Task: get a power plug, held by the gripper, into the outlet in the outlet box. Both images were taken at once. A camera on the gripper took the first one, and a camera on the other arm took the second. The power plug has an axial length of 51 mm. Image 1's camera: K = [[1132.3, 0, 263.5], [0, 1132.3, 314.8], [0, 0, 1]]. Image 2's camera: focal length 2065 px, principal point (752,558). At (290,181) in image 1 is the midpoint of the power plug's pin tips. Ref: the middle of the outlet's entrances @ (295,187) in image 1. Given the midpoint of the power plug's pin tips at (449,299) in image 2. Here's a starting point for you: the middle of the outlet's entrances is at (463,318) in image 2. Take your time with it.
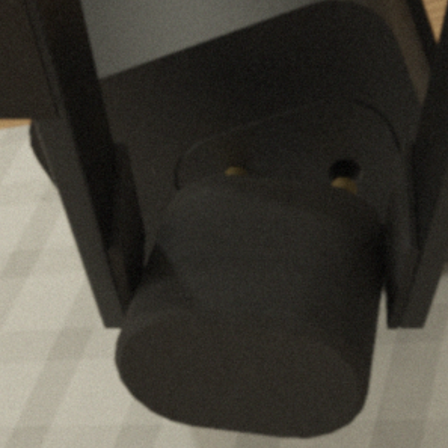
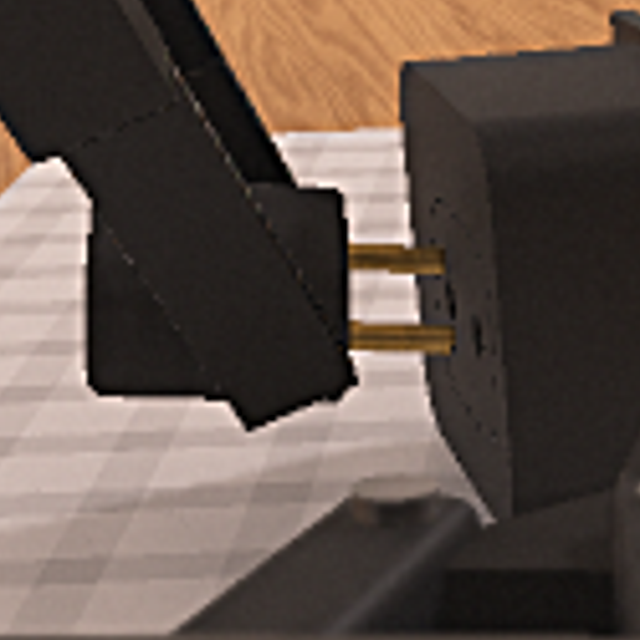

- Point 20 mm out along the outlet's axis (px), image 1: (297,264)
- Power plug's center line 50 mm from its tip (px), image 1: (239,375)
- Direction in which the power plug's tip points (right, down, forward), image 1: [0.16, -0.64, 0.75]
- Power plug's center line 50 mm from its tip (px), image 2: (100,284)
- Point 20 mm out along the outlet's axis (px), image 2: (330,334)
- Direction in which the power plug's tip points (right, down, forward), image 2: [0.97, 0.01, 0.25]
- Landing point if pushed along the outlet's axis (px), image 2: (462,298)
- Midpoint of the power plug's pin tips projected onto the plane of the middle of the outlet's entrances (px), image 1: (290,174)
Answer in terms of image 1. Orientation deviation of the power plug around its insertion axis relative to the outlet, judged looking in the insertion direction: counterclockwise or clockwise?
clockwise
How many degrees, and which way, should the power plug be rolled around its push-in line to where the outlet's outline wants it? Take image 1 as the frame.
22° counterclockwise.
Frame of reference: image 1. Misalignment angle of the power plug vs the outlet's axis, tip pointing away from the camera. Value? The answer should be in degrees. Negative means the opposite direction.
+5
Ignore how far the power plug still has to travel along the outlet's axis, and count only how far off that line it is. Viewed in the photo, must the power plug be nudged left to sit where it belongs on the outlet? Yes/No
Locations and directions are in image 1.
No
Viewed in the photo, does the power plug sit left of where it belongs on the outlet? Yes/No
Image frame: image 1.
Yes
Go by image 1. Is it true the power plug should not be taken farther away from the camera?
No
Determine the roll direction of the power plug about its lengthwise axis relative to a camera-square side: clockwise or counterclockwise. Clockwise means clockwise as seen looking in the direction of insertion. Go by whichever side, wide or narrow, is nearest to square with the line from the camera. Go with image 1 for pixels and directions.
Counterclockwise
